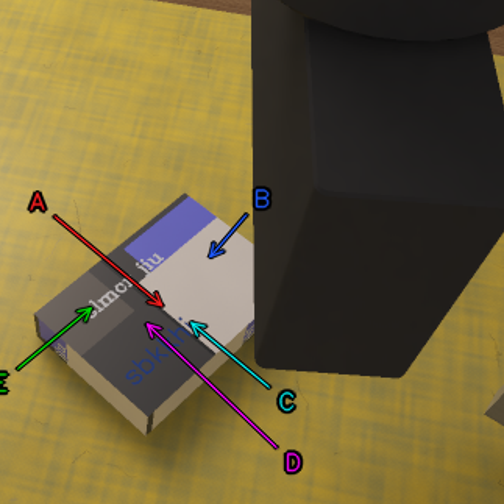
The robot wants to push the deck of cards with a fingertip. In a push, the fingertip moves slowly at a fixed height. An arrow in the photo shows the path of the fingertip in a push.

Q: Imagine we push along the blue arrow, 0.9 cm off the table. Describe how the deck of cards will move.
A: It slides along with almost no turn.
